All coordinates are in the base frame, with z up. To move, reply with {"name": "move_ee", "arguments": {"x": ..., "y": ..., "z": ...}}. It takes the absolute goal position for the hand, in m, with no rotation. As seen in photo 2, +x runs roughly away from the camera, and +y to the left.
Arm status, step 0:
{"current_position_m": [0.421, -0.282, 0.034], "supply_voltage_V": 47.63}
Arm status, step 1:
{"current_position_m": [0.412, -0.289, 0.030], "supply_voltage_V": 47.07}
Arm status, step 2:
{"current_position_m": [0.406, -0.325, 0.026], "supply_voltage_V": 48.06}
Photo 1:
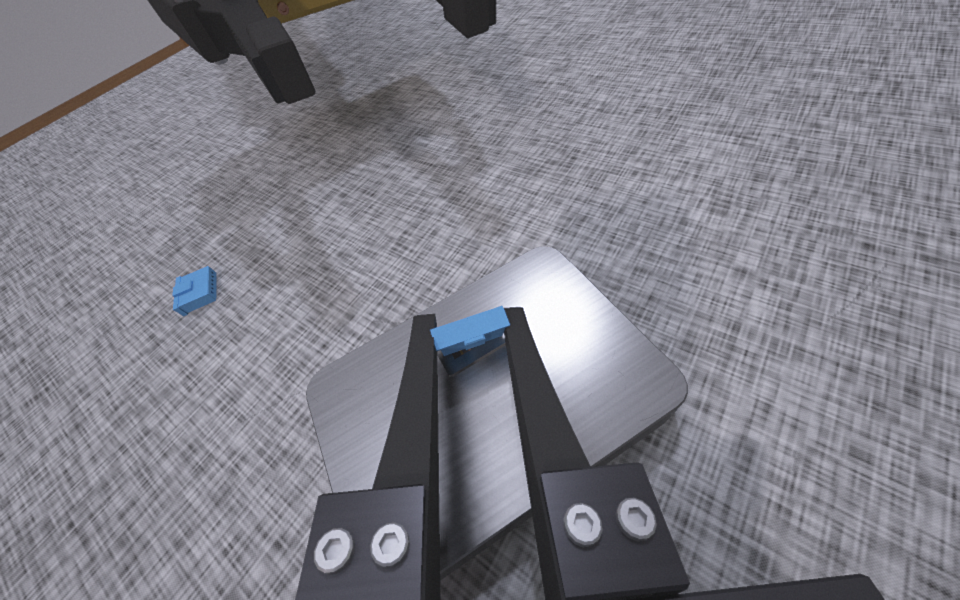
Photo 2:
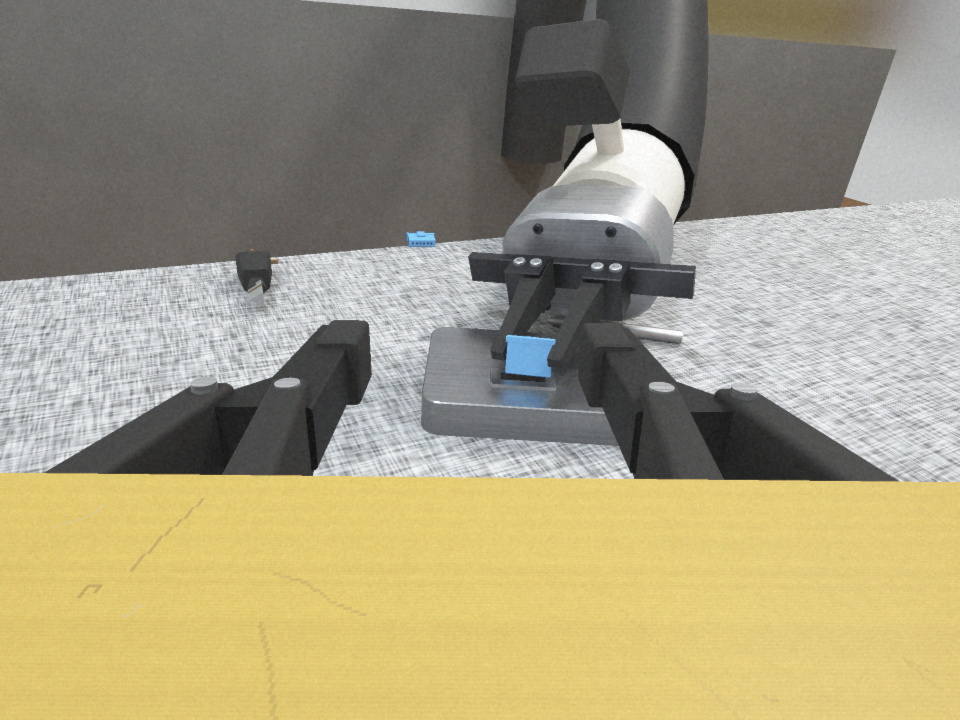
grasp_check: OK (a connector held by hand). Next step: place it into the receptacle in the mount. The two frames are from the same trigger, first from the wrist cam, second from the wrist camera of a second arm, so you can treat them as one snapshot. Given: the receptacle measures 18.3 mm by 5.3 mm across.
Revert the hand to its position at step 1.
{"name": "move_ee", "arguments": {"x": 0.412, "y": -0.289, "z": 0.030}}

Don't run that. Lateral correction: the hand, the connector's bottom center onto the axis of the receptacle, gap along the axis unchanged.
{"name": "move_ee", "arguments": {"x": 0.406, "y": -0.323, "z": 0.026}}

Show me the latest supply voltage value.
48.06 V
